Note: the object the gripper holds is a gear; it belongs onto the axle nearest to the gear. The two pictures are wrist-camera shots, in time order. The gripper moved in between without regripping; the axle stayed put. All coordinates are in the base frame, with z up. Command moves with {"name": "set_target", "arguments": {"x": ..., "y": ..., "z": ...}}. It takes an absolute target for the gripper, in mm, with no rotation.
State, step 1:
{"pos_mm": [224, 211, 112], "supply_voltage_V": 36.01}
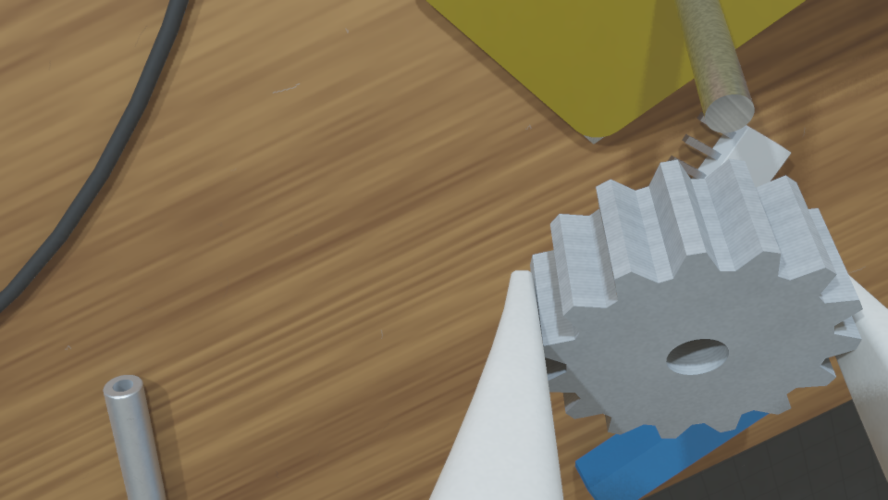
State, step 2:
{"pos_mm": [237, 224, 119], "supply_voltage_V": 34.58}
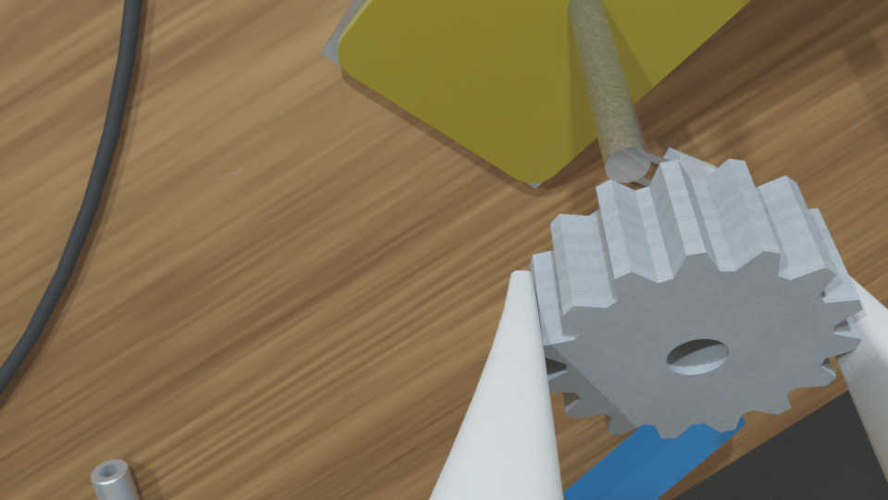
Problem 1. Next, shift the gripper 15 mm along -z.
{"name": "set_target", "arguments": {"x": 237, "y": 224, "z": 104}}

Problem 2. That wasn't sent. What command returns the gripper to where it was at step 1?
{"name": "set_target", "arguments": {"x": 224, "y": 211, "z": 112}}
